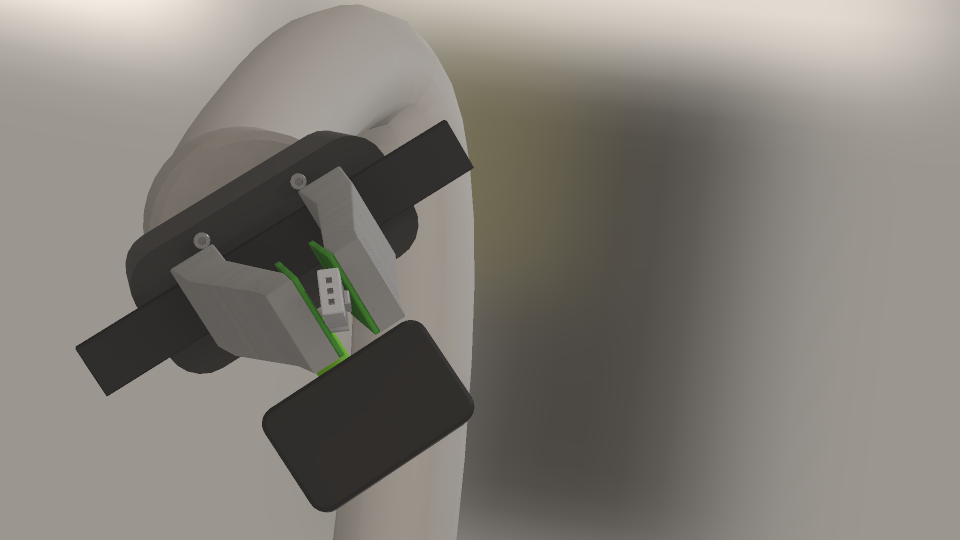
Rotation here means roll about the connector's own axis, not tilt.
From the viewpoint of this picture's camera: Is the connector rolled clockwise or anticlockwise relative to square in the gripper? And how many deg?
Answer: 25 degrees clockwise
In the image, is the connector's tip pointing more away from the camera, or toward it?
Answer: Toward
